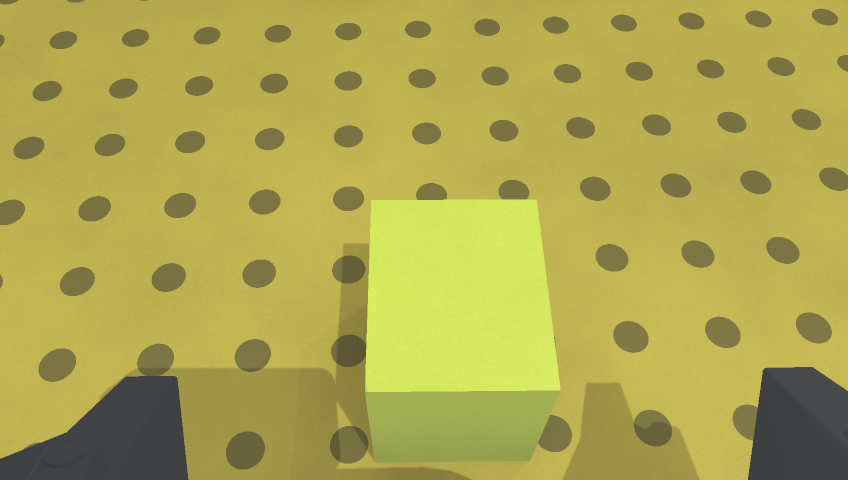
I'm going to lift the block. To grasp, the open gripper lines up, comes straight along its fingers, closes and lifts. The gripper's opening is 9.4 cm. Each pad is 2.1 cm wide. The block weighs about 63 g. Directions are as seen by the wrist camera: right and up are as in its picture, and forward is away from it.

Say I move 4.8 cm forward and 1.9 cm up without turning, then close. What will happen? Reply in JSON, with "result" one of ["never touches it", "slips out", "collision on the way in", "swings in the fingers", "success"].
{"result": "success"}

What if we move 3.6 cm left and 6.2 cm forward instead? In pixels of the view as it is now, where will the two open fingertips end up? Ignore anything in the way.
[120, 367] and [496, 362]

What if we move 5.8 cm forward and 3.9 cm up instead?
[263, 210] and [646, 206]

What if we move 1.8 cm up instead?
[183, 322] and [755, 315]
